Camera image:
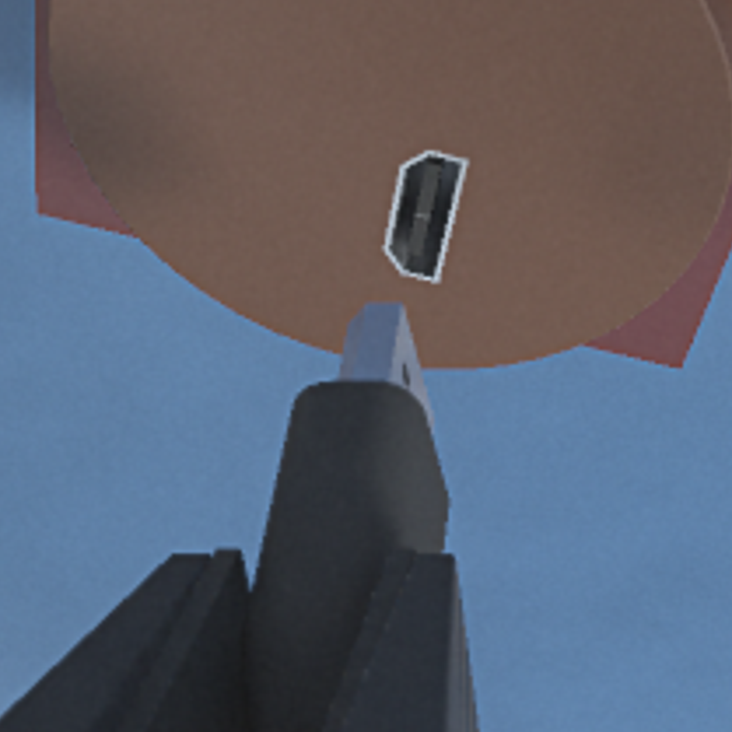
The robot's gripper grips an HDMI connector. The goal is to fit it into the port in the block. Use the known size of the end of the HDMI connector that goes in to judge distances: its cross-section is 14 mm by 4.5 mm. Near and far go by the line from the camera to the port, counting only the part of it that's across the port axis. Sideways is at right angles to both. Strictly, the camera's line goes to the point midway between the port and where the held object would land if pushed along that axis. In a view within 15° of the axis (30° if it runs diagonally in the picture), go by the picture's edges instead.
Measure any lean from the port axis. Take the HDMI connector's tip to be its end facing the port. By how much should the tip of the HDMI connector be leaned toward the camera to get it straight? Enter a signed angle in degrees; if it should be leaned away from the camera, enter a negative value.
-5°
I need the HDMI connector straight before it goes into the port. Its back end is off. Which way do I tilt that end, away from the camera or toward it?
Toward the camera.
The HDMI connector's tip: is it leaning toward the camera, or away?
toward
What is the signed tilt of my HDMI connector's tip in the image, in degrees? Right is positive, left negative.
-3°
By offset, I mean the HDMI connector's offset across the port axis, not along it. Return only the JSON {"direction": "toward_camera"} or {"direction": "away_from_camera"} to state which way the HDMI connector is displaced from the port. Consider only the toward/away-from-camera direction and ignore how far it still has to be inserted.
{"direction": "toward_camera"}
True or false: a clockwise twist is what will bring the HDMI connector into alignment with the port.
True
